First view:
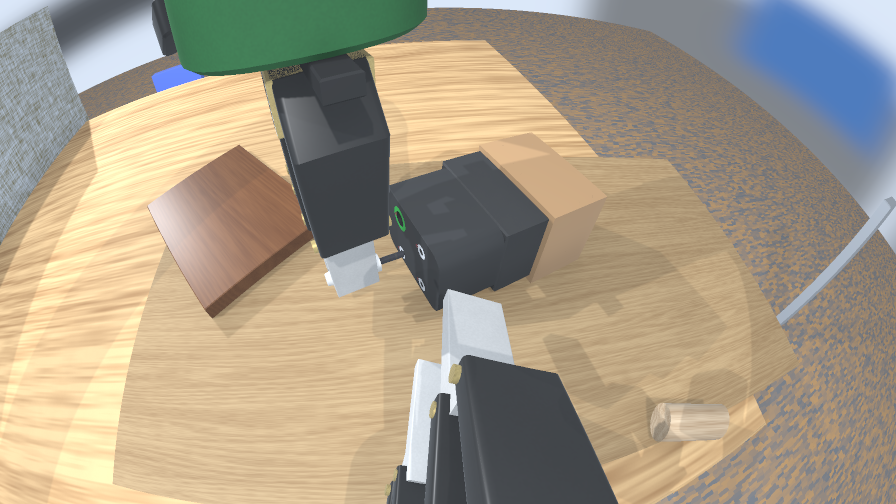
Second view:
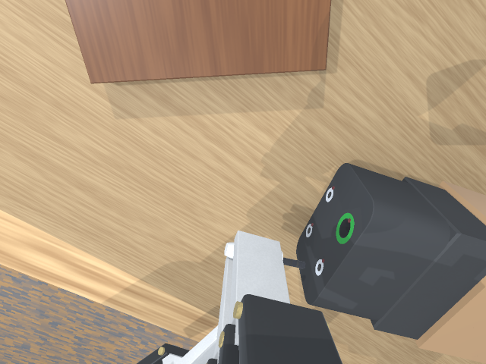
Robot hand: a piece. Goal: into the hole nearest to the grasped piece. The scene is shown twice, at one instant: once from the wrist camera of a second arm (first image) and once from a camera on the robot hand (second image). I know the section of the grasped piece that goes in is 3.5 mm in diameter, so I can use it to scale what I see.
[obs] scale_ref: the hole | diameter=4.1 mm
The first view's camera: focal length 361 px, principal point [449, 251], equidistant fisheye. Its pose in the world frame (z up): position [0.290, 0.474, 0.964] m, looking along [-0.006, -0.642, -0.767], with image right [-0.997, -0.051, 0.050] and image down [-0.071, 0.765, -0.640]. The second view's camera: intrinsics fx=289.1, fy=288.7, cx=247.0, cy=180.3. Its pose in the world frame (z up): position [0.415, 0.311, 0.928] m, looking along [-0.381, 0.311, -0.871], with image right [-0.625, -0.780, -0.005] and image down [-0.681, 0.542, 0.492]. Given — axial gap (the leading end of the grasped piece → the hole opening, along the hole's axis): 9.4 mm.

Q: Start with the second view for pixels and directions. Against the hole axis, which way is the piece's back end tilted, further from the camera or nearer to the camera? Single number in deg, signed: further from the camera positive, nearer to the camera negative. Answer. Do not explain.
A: -2.7
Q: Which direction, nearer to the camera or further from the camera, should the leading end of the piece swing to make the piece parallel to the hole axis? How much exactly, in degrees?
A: Nearer, 2.7°
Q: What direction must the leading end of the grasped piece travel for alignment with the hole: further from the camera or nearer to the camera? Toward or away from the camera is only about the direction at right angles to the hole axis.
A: Further
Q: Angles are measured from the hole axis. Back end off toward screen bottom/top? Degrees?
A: Toward screen bottom, 2.5°
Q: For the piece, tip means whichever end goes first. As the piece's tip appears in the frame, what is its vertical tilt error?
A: Tip tilted up
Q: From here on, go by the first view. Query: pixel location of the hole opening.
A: [421, 252]
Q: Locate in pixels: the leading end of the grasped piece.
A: [403, 253]
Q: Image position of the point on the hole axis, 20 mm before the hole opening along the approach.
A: [386, 265]
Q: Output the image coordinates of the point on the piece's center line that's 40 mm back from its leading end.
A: [329, 278]
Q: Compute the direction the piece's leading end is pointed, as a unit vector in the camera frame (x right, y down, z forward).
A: [0.86, -0.31, 0.40]
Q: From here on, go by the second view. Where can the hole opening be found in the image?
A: [319, 267]
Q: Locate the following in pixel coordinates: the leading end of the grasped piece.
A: [304, 265]
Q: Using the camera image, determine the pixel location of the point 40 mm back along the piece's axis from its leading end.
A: [229, 249]
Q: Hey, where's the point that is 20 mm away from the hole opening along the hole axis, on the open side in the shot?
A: [284, 258]
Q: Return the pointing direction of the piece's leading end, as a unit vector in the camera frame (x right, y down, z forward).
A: [0.94, 0.25, 0.21]
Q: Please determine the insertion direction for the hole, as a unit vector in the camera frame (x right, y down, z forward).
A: [0.95, 0.29, 0.16]
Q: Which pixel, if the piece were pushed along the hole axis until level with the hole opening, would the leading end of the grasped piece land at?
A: [321, 270]
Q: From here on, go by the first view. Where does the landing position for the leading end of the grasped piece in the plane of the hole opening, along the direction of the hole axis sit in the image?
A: [420, 247]
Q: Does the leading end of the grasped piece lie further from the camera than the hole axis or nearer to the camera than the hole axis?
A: Nearer
